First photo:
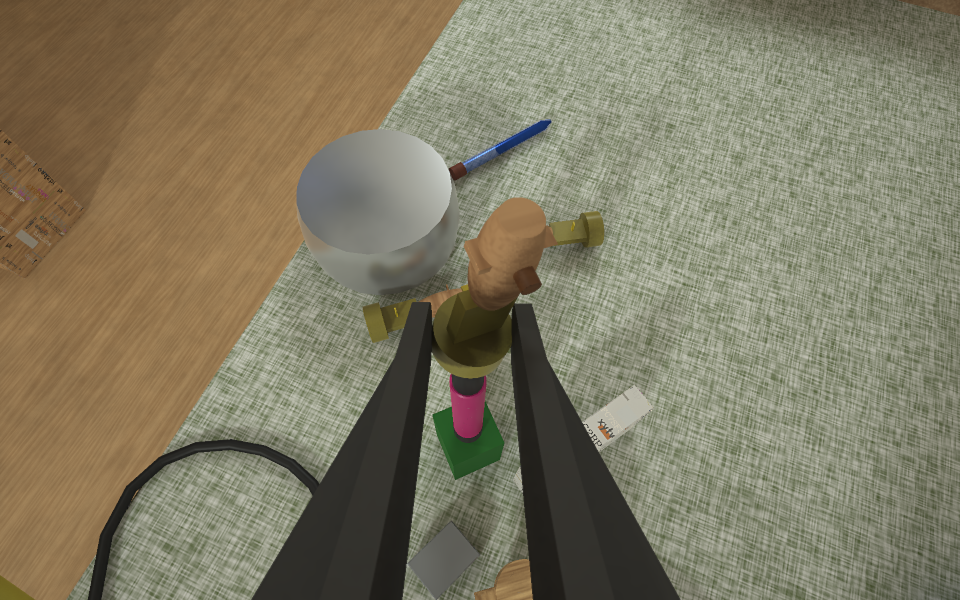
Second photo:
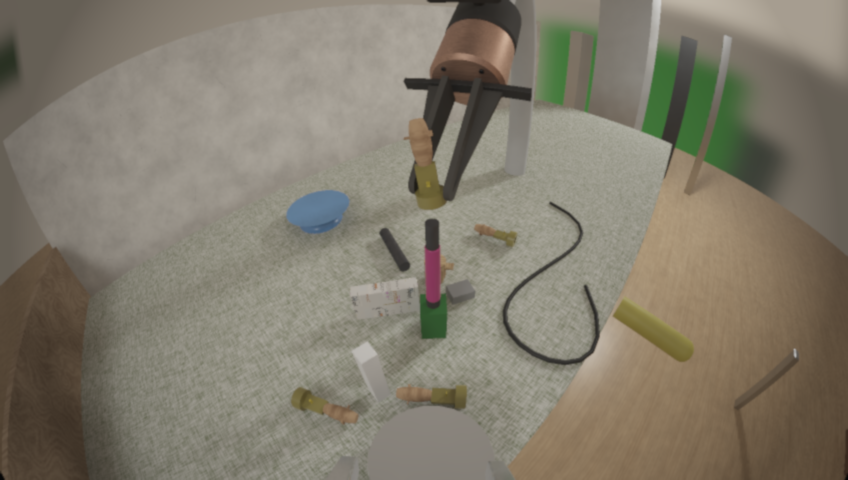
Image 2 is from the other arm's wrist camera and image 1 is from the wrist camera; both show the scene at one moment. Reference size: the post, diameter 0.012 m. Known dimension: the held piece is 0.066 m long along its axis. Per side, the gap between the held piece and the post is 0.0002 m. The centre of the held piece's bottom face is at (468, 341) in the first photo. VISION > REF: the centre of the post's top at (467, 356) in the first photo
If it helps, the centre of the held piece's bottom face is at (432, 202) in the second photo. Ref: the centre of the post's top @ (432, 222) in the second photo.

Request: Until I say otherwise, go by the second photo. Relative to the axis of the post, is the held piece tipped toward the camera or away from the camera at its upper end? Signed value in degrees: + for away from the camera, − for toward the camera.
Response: 3
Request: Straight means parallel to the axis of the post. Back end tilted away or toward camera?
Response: away
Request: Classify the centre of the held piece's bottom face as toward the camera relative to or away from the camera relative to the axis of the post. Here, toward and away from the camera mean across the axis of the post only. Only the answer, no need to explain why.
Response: away
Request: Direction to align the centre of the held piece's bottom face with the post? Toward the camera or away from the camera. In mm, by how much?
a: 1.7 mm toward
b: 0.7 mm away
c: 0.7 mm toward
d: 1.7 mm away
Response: a
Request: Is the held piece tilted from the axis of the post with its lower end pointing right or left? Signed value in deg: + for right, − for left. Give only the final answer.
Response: 9
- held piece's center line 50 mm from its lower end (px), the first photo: (504, 258)
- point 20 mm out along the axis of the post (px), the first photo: (467, 333)
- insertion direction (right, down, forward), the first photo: [-0.01, 0.44, 0.90]
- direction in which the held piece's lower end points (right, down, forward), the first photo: [-0.17, 0.44, 0.88]
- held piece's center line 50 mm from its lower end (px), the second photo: (420, 141)
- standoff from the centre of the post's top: 18.1 mm
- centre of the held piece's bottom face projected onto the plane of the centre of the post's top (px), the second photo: (432, 221)
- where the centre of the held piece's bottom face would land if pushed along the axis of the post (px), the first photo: (468, 361)
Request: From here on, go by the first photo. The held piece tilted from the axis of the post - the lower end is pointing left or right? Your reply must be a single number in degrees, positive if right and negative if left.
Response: -9
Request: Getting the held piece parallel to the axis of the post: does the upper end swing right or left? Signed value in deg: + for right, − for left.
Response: -9
